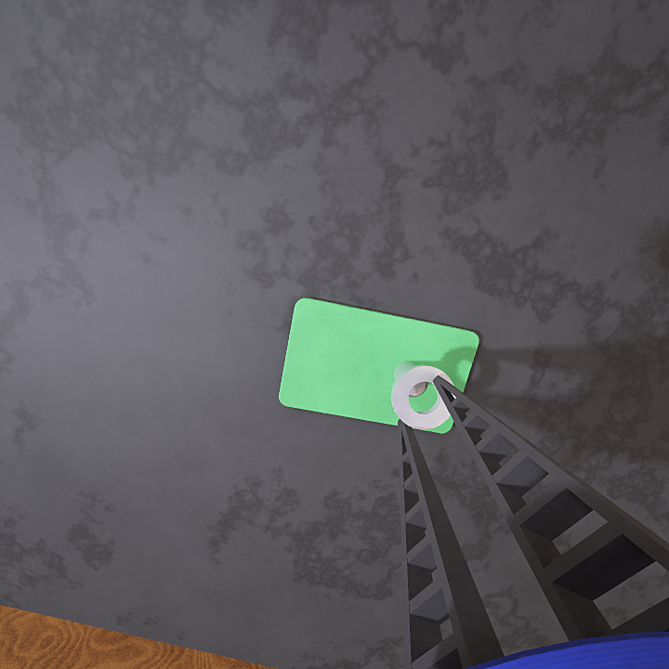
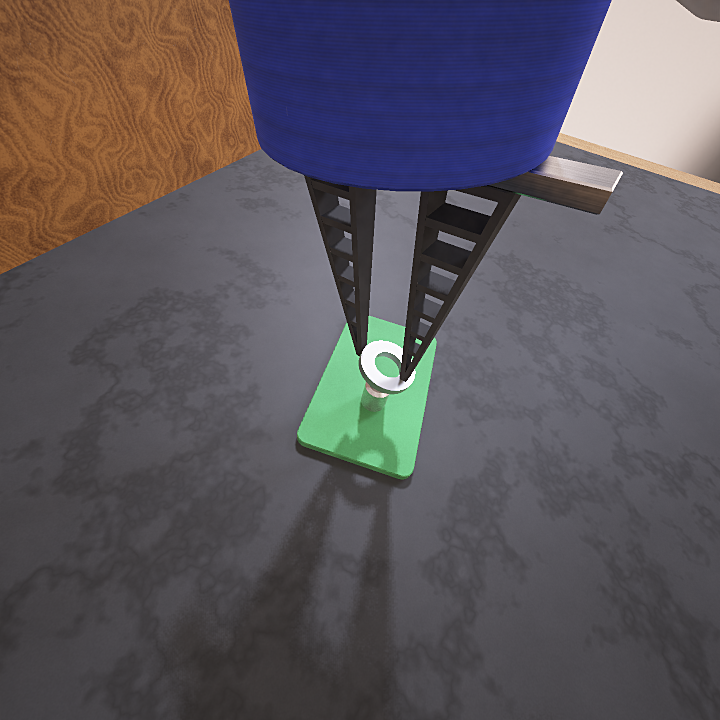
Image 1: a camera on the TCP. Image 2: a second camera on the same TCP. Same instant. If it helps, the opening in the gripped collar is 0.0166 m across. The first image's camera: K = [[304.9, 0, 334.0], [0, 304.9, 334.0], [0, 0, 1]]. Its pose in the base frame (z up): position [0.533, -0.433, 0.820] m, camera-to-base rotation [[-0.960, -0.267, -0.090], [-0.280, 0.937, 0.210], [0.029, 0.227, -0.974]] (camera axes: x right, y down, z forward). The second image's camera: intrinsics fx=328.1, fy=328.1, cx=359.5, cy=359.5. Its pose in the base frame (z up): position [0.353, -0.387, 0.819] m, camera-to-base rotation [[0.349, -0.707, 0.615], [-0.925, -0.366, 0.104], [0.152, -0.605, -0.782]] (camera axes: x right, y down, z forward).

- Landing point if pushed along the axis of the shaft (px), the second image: (380, 383)
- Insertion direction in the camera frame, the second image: [-0.15, 0.61, 0.78]
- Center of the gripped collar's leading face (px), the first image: (421, 395)
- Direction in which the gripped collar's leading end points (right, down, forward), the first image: [-0.06, -0.04, 1.00]
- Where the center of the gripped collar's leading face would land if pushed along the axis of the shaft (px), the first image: (413, 384)
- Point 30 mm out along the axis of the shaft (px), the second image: (390, 352)
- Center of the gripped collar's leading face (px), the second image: (385, 368)
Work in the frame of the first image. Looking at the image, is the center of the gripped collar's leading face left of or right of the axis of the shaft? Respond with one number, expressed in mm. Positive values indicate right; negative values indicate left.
-0.9
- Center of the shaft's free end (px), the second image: (379, 384)
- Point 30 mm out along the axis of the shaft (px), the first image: (433, 410)
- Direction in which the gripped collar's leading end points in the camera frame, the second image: [-0.33, 0.54, 0.77]
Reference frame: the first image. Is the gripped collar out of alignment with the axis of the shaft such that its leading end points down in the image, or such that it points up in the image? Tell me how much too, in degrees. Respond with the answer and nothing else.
10.8° down
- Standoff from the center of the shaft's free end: 14.6 mm
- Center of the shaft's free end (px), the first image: (415, 385)
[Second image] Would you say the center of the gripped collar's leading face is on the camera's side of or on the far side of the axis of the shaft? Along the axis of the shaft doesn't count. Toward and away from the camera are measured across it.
Far side
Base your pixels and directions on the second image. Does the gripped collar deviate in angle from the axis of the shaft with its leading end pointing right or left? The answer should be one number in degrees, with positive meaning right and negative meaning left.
-10.9
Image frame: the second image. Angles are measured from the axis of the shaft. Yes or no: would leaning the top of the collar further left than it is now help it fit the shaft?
yes
